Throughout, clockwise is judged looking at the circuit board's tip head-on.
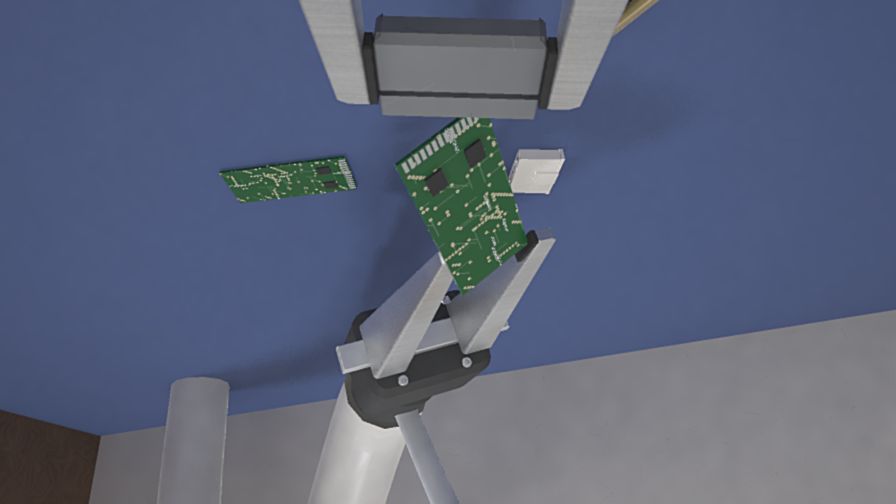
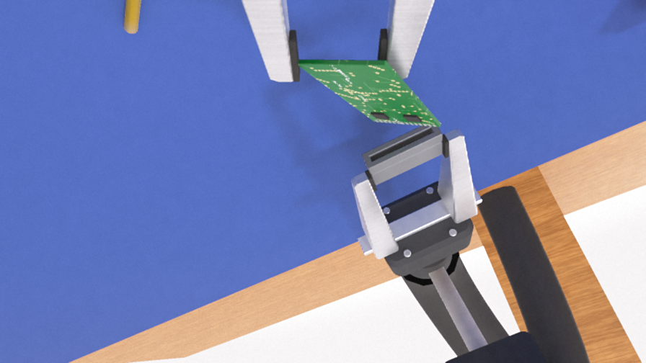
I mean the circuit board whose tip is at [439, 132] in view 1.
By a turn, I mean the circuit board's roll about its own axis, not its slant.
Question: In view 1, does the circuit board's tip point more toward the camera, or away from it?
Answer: toward
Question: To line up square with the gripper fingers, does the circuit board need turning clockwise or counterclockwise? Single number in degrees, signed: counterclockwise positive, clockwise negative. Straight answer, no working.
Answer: -12
